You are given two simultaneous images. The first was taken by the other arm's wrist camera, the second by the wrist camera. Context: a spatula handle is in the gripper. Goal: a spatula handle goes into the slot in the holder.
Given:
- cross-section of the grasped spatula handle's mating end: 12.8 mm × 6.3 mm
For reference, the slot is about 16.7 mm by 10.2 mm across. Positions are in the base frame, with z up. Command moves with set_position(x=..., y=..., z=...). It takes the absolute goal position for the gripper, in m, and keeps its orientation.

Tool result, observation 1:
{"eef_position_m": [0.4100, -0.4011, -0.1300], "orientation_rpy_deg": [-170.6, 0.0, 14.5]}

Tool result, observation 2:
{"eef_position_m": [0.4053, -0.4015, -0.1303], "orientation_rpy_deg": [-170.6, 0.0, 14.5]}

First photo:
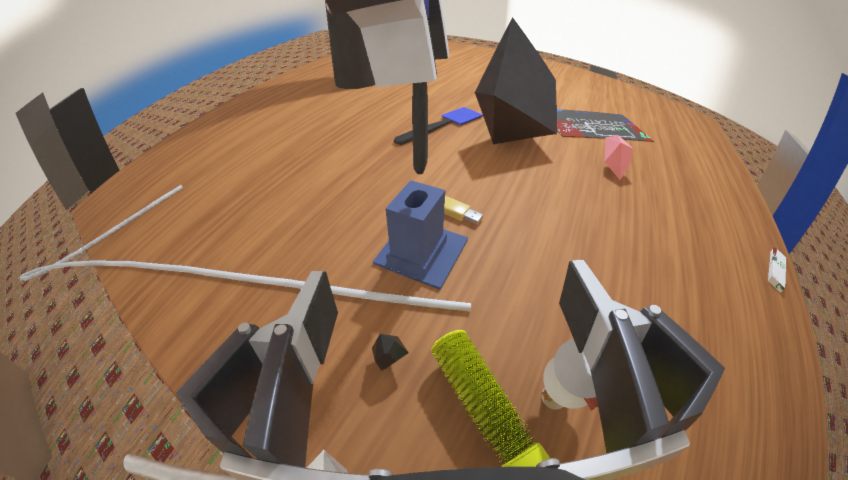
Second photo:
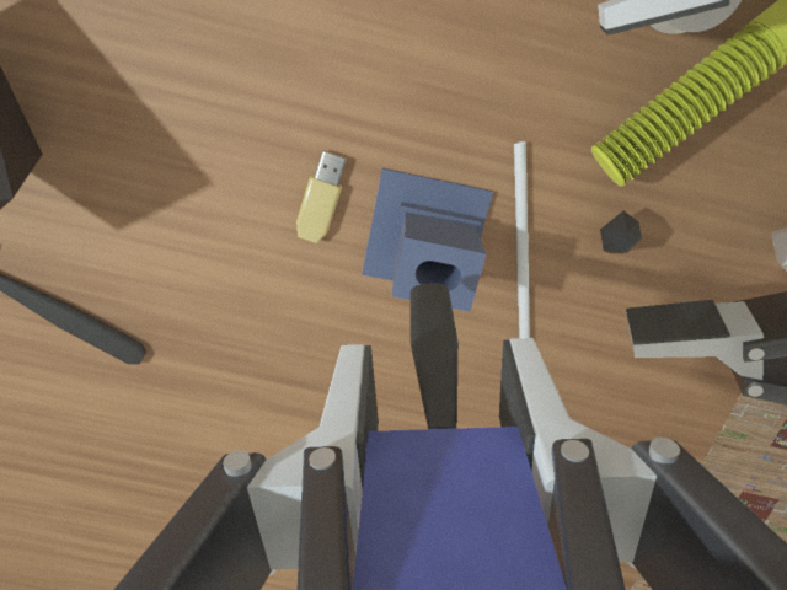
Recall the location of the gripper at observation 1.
[0.4100, -0.4011, -0.1300]
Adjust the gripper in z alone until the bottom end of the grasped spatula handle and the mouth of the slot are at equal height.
set_position(x=0.4053, y=-0.4015, z=-0.1468)
